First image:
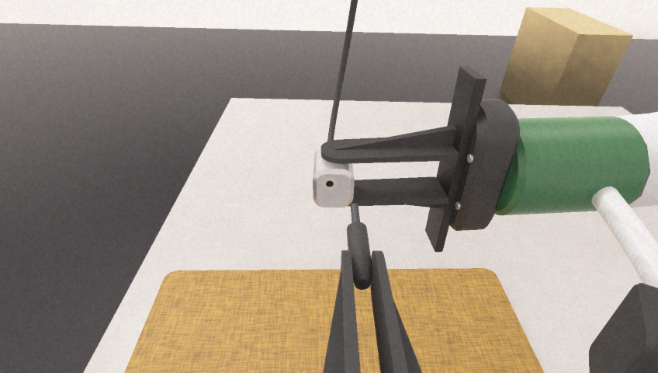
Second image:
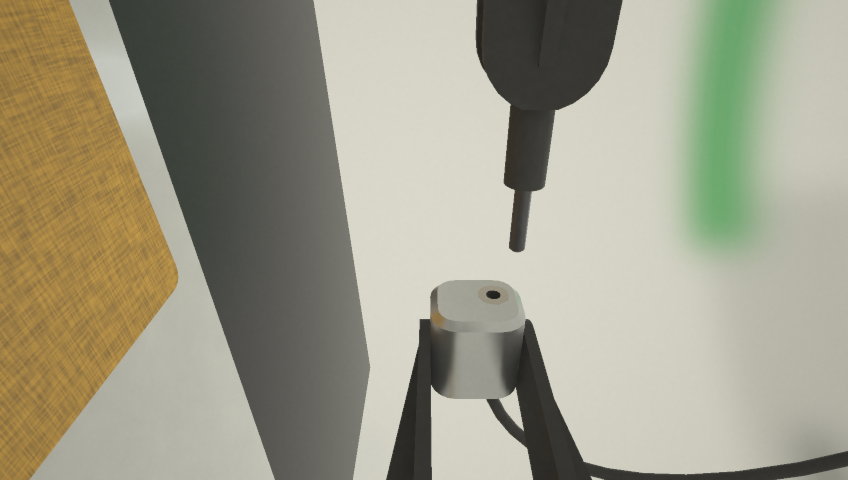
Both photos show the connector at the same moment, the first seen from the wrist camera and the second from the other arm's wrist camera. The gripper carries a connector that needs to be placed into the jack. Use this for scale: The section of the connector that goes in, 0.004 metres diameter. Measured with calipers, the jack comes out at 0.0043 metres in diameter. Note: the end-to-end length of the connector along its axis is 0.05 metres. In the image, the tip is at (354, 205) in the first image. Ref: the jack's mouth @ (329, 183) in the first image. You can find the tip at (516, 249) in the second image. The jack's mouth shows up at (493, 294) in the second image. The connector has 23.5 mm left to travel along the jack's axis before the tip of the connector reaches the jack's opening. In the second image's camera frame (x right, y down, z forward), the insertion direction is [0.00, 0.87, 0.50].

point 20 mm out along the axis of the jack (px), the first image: (329, 205)
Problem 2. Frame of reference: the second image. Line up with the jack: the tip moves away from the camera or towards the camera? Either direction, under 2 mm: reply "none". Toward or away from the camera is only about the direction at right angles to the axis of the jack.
away
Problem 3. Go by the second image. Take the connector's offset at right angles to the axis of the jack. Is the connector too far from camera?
No
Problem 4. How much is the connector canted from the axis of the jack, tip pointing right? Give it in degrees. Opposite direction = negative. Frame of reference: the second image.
0
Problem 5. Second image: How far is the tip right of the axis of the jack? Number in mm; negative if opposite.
5
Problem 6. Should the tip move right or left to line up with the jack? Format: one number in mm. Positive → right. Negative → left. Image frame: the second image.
-5
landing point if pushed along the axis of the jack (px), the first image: (351, 180)
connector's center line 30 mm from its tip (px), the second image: (529, 132)
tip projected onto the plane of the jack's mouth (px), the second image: (508, 322)
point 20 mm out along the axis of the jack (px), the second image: (498, 236)
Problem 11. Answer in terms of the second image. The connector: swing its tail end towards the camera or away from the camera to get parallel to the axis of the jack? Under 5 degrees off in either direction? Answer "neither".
neither
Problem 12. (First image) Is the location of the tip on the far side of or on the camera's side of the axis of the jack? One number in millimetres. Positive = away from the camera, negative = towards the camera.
-2
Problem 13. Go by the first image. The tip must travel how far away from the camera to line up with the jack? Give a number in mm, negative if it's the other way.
2
